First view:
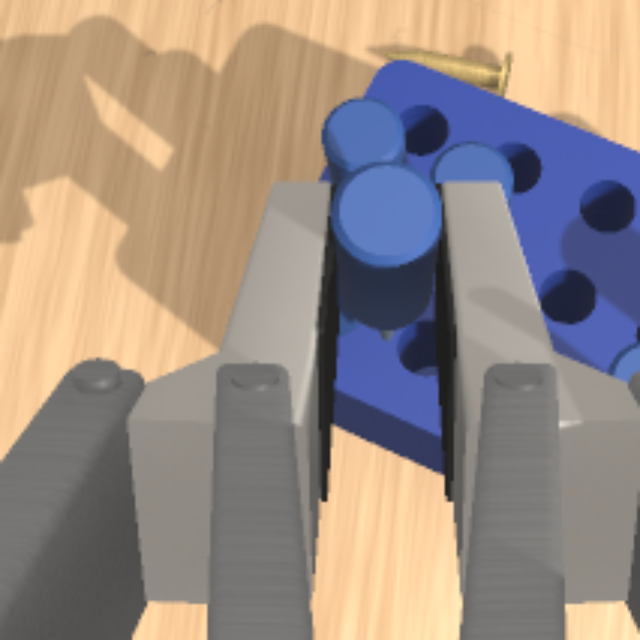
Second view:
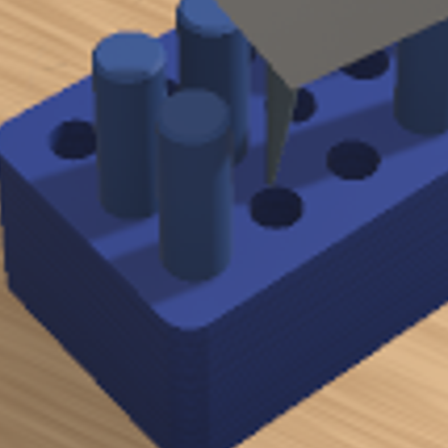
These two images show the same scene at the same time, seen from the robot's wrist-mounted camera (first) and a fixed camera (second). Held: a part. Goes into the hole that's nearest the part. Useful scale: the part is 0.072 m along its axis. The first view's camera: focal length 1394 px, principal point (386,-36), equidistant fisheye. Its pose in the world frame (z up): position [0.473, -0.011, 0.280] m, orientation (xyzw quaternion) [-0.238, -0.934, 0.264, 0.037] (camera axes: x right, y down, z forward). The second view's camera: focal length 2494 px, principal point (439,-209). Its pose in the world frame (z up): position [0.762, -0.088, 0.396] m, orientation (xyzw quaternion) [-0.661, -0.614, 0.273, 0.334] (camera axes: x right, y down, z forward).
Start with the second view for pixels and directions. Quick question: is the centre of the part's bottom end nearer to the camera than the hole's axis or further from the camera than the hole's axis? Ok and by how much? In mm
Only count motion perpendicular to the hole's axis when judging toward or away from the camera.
6 mm nearer

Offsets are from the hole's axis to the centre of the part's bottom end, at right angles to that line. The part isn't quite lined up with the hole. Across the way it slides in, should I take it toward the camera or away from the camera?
away
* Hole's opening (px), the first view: (426,347)
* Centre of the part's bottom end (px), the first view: (386,336)
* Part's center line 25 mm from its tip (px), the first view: (386,302)
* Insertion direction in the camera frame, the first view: [0.06, 0.51, 0.86]
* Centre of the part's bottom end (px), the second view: (270,183)
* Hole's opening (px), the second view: (276,207)
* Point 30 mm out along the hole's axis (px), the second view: (277,95)
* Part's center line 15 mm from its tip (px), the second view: (277,124)
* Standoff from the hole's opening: 14 mm
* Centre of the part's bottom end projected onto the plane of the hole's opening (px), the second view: (269,233)
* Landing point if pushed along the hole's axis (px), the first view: (391,357)

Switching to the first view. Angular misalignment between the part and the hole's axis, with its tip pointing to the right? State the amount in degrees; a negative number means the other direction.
-3
